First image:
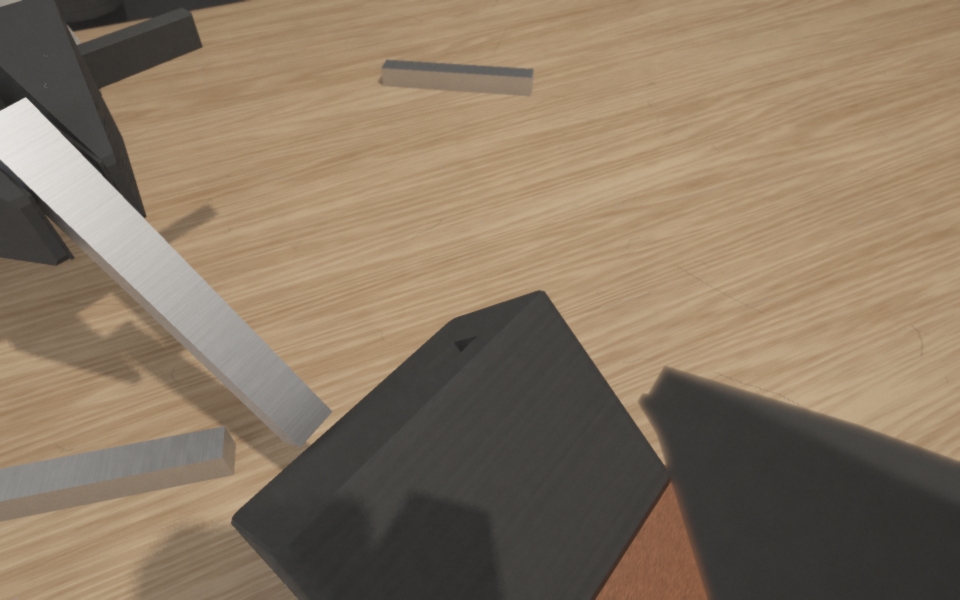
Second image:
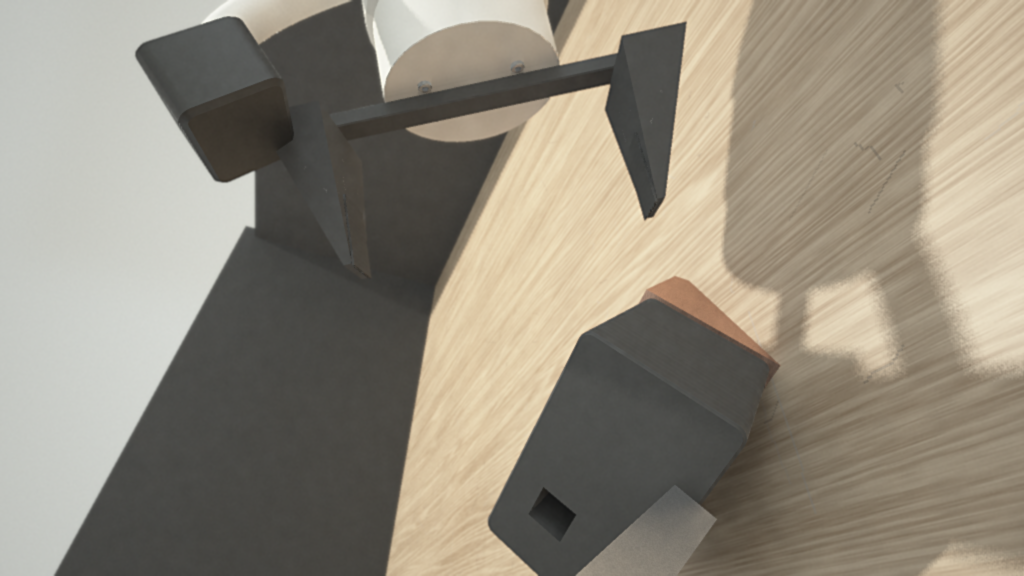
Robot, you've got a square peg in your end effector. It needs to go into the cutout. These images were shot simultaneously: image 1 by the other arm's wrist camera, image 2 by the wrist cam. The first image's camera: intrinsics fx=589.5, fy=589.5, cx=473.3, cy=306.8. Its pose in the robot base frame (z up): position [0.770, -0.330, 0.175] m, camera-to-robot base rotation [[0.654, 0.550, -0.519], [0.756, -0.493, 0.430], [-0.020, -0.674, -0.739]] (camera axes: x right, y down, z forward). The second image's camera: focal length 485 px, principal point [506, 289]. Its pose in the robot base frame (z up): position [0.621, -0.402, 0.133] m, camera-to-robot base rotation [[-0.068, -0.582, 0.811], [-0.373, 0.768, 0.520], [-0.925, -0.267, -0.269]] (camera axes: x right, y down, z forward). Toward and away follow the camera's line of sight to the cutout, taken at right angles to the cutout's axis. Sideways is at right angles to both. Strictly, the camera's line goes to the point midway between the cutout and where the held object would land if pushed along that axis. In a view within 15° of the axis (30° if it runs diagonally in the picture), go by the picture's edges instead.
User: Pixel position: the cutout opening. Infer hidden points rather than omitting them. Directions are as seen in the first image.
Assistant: [448, 354]
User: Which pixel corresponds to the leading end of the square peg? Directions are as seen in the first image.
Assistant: [308, 427]
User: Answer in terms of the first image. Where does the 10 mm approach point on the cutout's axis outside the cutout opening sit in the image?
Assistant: [424, 321]
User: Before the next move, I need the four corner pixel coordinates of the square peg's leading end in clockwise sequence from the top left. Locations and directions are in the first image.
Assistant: [315, 408], [332, 411], [300, 447], [284, 442]
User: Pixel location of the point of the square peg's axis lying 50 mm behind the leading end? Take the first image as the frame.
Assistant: [157, 278]
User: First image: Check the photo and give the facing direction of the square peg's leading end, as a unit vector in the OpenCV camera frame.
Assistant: [0.57, 0.74, 0.36]
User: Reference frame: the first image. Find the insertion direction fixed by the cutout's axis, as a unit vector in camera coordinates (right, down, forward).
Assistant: [0.57, 0.80, 0.19]
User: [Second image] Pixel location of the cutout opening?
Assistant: [551, 514]
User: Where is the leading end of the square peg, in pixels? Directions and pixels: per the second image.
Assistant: [683, 518]
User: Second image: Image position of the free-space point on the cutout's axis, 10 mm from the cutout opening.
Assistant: [535, 533]
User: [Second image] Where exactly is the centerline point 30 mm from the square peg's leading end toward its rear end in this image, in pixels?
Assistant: [637, 571]
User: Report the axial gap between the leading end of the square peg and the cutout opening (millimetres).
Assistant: 4.1 mm
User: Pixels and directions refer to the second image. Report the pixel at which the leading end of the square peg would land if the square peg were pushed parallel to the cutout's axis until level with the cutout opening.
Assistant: [686, 510]
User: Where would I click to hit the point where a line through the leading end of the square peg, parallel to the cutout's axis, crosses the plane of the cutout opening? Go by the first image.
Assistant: [318, 439]
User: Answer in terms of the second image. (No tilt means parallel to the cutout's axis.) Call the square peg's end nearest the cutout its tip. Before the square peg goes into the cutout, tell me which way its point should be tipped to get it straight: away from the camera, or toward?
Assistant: Toward
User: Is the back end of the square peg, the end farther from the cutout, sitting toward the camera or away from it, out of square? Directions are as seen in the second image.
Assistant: Toward the camera
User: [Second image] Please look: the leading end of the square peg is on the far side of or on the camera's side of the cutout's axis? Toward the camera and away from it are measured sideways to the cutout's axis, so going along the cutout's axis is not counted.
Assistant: Camera's side
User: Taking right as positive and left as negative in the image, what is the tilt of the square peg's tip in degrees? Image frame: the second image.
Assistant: 8°
